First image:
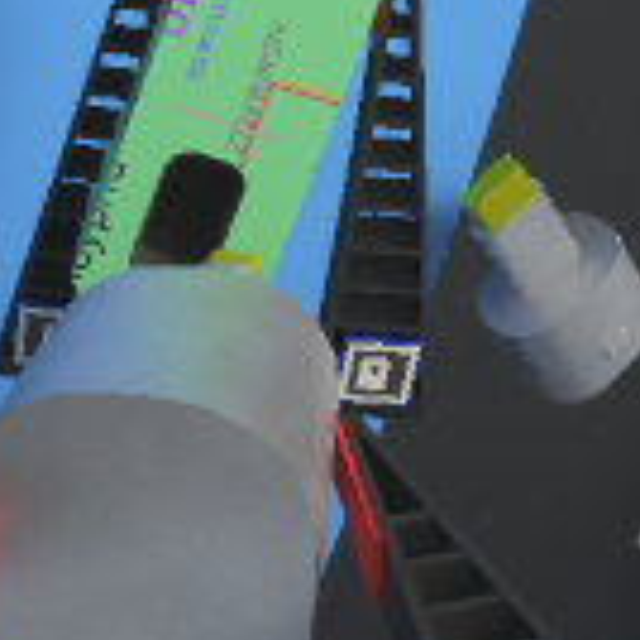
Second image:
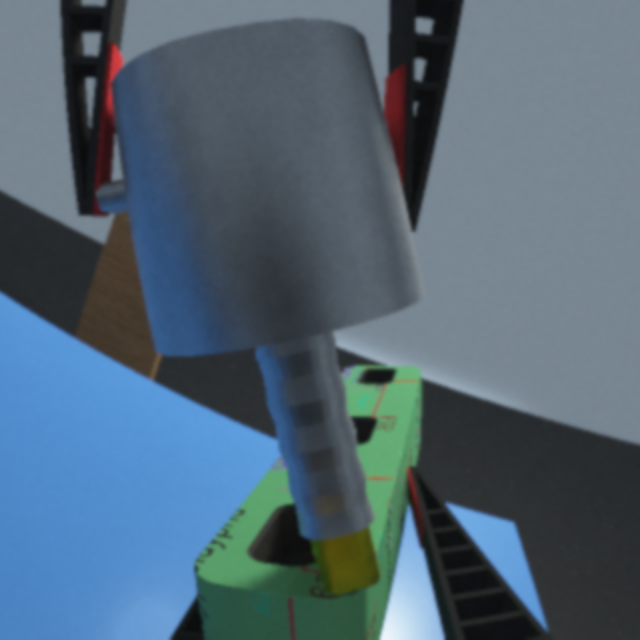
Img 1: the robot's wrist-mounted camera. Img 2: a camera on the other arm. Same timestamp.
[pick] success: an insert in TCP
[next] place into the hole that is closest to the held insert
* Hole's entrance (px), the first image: (187, 224)
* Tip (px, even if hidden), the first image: (233, 305)
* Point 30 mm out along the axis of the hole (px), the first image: (188, 293)
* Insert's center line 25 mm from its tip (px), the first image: (213, 360)
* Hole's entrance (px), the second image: (295, 532)
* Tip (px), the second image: (346, 562)
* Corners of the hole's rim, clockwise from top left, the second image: (282, 503), (338, 508), (312, 566), (246, 558)
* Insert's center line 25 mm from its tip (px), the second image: (319, 452)
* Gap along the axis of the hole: 1.5 mm
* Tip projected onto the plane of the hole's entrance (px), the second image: (346, 568)
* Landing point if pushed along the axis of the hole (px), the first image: (233, 302)

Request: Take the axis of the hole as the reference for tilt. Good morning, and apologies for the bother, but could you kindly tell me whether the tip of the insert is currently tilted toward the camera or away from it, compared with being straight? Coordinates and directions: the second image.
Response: Toward

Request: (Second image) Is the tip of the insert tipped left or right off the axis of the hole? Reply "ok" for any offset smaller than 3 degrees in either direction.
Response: Right

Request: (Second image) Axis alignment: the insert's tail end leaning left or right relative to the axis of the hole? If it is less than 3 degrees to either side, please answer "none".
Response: Left

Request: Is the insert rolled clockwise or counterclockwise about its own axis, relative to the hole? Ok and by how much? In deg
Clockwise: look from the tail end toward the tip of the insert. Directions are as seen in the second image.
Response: 19 degrees counterclockwise

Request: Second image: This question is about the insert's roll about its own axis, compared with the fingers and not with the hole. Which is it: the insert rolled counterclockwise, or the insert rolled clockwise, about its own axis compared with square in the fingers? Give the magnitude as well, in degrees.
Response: 5 degrees clockwise

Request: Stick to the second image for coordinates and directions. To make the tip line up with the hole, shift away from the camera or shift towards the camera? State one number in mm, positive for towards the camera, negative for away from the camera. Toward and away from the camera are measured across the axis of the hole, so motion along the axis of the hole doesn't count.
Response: -15.3

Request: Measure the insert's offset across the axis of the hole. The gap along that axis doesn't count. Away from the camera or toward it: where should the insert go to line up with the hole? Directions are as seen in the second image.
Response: Away from it
